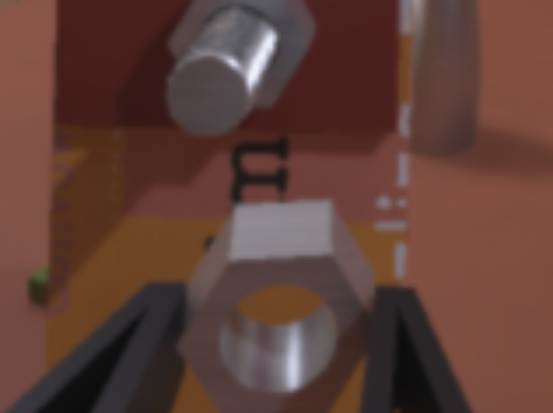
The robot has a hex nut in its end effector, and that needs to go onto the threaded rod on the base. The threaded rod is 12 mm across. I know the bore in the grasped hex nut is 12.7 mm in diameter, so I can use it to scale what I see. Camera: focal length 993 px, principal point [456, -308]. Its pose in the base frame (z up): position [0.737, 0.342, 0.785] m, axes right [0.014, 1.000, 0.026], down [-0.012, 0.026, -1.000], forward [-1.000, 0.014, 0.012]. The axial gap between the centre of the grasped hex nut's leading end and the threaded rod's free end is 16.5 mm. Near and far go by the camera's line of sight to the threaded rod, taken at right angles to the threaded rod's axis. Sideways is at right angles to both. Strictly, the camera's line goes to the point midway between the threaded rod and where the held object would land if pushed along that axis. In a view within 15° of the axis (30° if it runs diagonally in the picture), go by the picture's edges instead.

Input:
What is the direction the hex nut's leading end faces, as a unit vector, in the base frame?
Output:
[-0.99, -0.13, 0.10]
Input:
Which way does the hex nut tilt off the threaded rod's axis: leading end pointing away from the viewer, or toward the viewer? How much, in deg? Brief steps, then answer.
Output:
Leading end at [281, 276]
10 mm back along its center line: [279, 337]
If it were straight, that would be at [267, 328]
The difference has a component of 4.5 px away from the viewer
At about 9.13 px/mm, that's 4.5 / 9.13 = 0.5 mm
Its back end leans asin(0.5 / 10) = 3° that way, so its leading end points toward the viewer
So: 3° toward
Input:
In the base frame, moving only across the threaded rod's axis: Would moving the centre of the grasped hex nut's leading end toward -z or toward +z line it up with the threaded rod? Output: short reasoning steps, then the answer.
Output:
Move to the right ≈ -17.8 mm, along [0.00, 0.93, -0.36]
Move away from the viewer ≈ -9.2 mm, along [0.00, -0.36, -0.93]
z: -17.8 × -0.36 + -9.2 × -0.93 = 15.0 mm
So: +z
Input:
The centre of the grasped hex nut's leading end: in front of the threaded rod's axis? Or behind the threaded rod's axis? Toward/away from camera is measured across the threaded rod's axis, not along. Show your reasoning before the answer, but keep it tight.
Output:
Leading end at [281, 276], threaded rod at [207, 95]
Gap along the axis ≈ 16.5 mm
Pushed straight on, it lands at [301, 207]
Its miss has a component of 67.4 px away from the viewer
Scale that way ≈ 7.35 px/mm
Offset = 67.4 / 7.35 = 9.2 mm
So: behind
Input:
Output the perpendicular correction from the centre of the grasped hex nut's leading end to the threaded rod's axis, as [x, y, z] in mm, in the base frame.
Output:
[0.0, -13.2, 15.0]
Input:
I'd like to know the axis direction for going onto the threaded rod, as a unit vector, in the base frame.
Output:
[-1.00, 0.00, 0.00]
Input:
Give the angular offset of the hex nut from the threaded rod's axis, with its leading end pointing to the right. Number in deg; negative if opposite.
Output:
-9
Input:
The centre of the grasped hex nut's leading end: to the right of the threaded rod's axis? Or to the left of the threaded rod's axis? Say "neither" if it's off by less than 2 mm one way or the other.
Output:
right
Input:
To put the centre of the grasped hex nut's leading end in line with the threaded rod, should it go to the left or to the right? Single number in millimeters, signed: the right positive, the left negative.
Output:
-17.8
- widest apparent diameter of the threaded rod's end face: 84 px
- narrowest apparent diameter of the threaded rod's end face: 83 px
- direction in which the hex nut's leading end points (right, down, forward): [-0.14, -0.10, 0.98]
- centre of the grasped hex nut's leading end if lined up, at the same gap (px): [175, 149]
